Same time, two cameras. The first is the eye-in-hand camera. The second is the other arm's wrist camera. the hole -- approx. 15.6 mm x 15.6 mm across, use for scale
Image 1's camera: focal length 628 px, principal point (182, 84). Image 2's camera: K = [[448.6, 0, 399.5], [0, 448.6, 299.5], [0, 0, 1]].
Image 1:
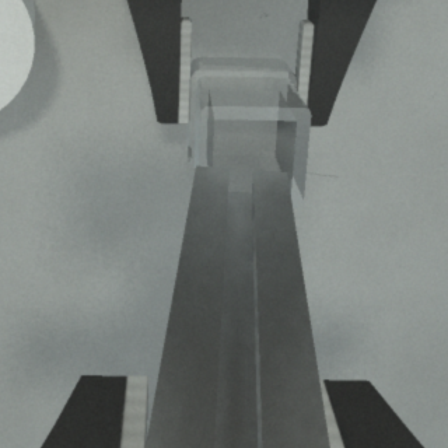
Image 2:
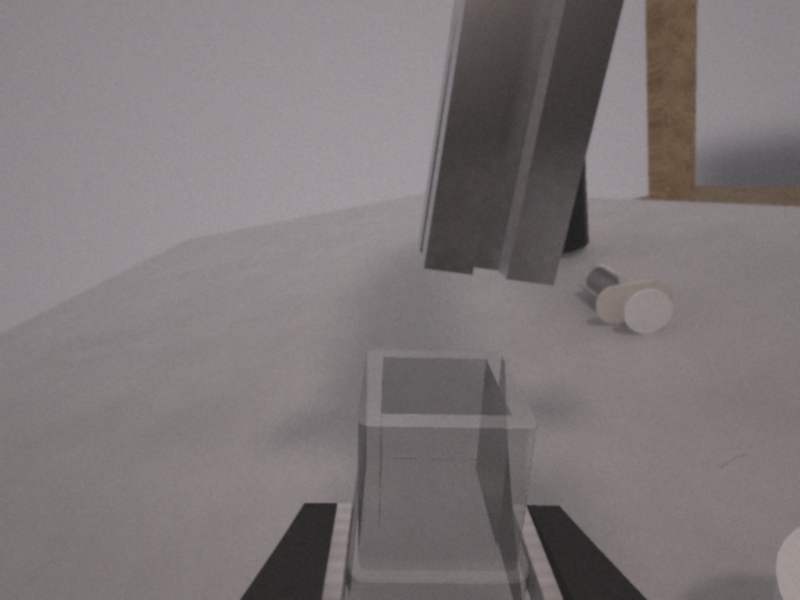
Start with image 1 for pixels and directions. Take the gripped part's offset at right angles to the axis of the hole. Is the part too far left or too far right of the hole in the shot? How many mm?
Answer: Left, 4.9 mm
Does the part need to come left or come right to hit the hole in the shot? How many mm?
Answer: Right, 4.9 mm
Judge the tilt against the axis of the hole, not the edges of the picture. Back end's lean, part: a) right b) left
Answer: b
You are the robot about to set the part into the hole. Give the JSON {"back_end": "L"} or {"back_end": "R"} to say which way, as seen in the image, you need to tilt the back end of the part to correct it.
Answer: {"back_end": "R"}
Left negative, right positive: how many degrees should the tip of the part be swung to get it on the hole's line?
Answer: -6.1°
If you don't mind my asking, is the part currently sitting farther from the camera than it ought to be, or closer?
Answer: farther
